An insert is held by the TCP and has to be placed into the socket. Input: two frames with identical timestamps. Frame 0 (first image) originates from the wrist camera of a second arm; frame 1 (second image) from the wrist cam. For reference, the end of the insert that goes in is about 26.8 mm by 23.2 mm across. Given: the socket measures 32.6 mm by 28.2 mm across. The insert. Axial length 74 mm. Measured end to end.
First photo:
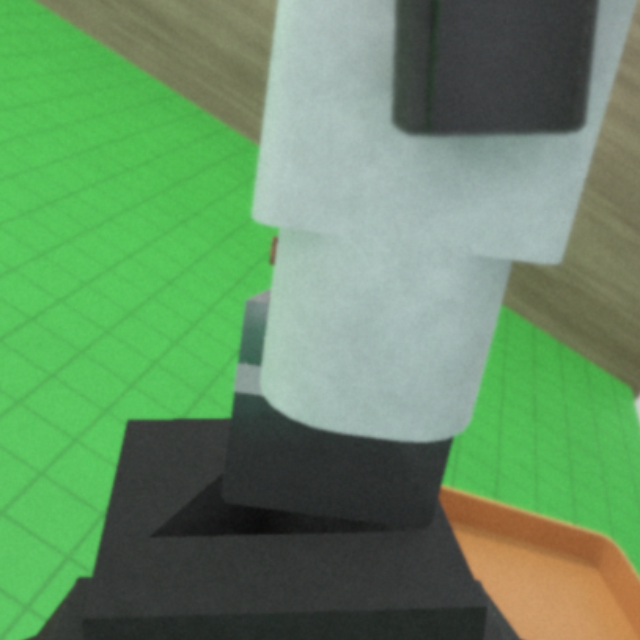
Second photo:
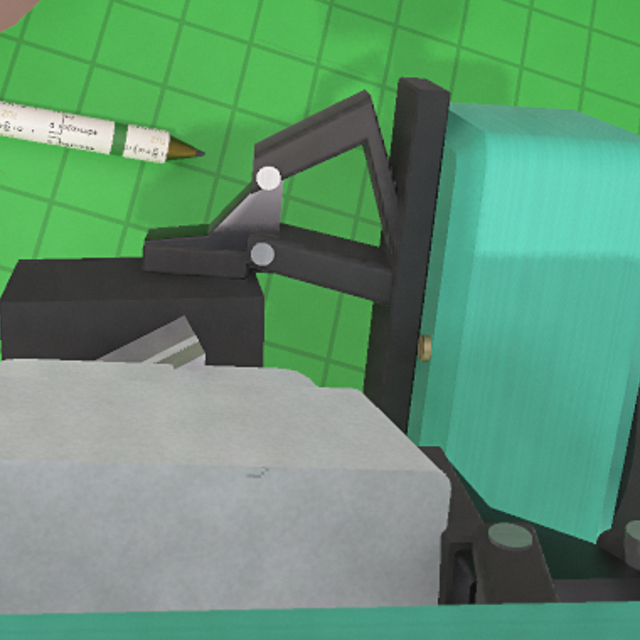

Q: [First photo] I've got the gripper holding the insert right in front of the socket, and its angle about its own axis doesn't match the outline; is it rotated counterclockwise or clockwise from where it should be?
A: It's rotated 5° clockwise from where it should be.
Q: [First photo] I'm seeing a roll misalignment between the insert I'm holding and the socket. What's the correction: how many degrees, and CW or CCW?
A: 5° CCW
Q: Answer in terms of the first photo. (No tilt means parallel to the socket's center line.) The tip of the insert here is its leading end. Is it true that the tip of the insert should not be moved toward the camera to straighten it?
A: No
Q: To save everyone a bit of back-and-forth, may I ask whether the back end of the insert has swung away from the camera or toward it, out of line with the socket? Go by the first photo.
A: Toward
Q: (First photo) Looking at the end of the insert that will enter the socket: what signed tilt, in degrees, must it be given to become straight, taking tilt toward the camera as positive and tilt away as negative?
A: 4°
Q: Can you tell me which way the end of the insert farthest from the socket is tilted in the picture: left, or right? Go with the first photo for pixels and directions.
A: Right
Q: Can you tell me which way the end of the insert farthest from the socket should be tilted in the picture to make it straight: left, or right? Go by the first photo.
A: Left
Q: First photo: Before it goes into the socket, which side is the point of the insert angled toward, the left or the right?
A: It's angled toward the left.
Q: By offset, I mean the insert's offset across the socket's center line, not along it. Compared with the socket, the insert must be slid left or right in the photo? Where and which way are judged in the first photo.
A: Left
